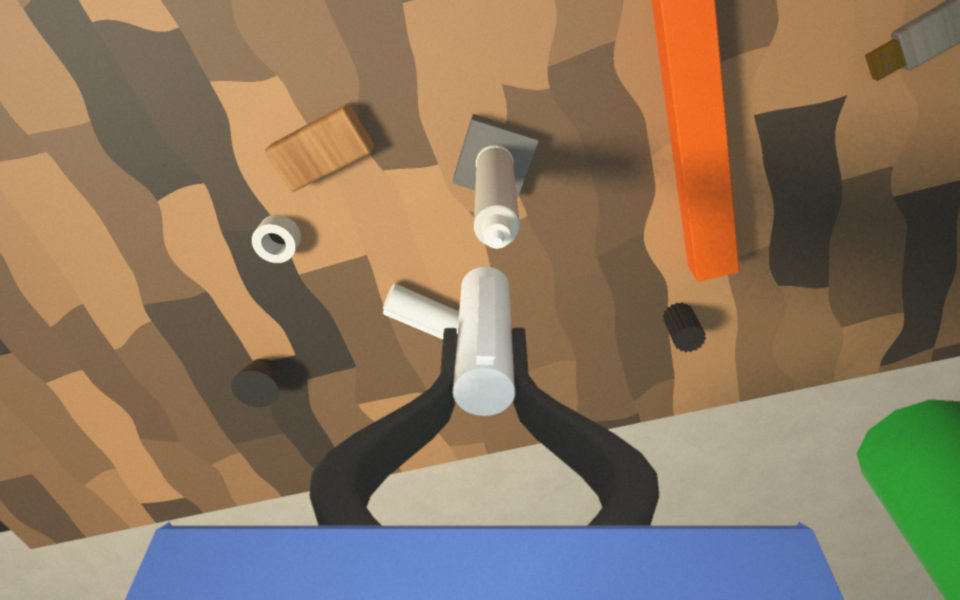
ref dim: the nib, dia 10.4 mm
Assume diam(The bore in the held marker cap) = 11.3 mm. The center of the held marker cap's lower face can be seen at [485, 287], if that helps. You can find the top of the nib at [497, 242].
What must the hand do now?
Move the held marker cap 0.41 cm right. Then slide it straight on.
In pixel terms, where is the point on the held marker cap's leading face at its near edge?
[485, 266]
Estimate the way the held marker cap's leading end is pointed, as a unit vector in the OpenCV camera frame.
[0.01, -0.52, 0.85]
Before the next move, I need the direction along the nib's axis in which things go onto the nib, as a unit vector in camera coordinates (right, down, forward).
[0.00, -0.52, 0.85]
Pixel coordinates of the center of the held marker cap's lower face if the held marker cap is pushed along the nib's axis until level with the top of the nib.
[485, 242]
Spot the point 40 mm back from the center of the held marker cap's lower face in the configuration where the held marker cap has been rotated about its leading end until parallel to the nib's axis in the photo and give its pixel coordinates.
[485, 370]
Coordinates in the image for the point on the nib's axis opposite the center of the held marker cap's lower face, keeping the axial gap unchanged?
[498, 287]
